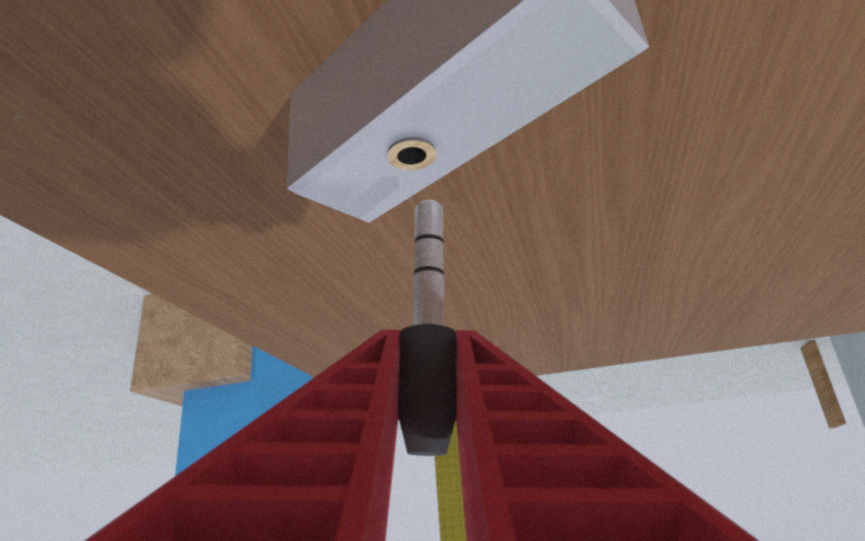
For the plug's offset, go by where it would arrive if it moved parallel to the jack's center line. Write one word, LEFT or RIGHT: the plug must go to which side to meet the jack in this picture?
LEFT

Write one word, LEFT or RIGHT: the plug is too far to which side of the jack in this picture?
RIGHT

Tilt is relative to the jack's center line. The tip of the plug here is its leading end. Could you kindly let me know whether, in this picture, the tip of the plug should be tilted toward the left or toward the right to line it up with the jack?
The tip should be tilted toward the left.

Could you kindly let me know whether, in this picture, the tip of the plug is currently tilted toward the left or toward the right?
The tip is tilted toward the right.

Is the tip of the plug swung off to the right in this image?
Yes.

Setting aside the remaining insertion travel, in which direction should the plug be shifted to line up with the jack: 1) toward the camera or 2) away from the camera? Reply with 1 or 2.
2
